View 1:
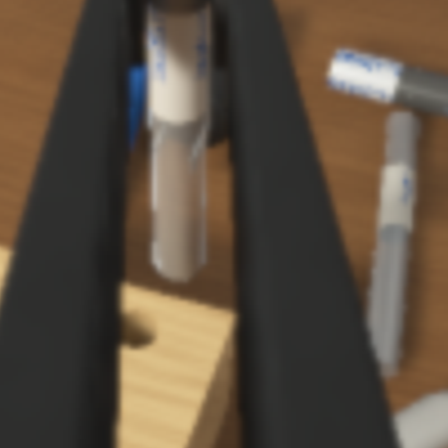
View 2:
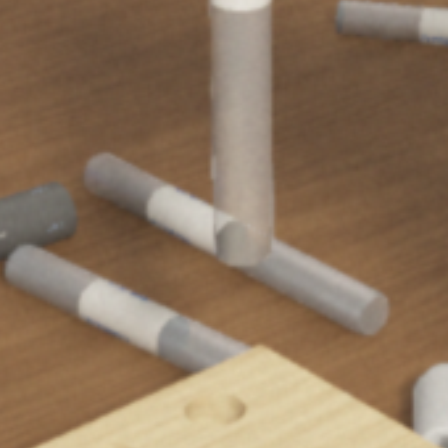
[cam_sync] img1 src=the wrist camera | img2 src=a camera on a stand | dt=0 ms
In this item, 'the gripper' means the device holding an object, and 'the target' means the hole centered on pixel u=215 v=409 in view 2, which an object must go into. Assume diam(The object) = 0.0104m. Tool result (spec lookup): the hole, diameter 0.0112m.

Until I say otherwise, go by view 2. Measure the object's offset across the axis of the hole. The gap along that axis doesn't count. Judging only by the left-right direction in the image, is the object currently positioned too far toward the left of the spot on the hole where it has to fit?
No
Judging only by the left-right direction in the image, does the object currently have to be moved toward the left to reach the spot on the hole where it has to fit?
Yes
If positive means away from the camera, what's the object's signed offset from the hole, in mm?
+9 mm
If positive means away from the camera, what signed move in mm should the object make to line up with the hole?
-9 mm
